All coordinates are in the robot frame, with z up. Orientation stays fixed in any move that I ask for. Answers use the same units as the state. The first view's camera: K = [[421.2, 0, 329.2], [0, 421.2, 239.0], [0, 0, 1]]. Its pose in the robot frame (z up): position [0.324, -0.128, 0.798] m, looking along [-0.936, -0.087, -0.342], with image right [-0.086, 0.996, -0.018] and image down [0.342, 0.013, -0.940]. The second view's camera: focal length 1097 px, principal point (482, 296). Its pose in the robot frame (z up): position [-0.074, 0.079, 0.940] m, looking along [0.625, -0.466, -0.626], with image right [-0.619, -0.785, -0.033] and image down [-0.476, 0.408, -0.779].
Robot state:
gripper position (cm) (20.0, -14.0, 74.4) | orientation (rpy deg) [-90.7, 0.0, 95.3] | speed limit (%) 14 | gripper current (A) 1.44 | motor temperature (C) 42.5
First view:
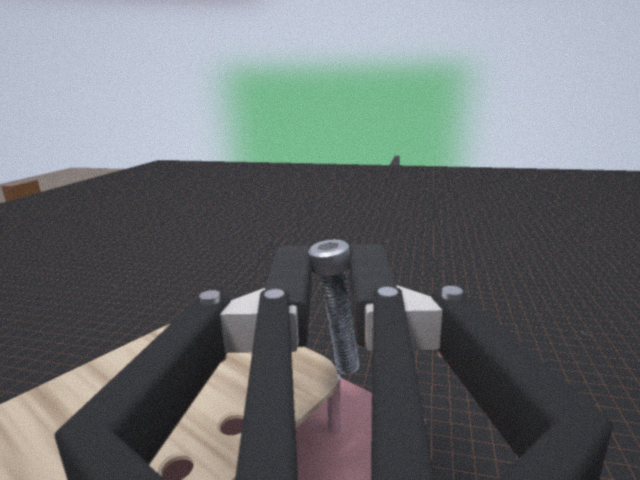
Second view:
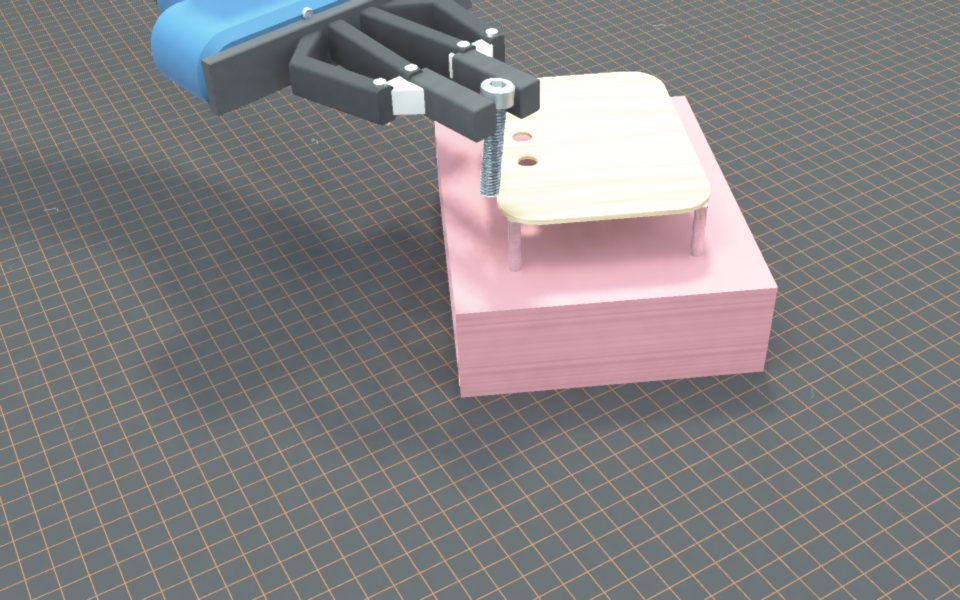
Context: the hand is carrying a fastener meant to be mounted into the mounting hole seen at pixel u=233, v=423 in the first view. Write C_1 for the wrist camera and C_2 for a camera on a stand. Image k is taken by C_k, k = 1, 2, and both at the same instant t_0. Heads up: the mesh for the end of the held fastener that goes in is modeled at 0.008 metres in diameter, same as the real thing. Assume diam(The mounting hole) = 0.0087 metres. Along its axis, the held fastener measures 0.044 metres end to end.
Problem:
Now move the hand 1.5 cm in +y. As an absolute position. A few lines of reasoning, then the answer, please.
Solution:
Now at (20.0, -14.0, 74.4)
Move by (0.0, 1.5, 0.0)
x: 20.0 + 0.0 = 20.0
y: -14.0 + 1.5 = -12.5
z: 74.4 + 0.0 = 74.4
=> (20.0, -12.5, 74.4)

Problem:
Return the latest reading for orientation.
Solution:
[-90.7, 0.0, 95.3]
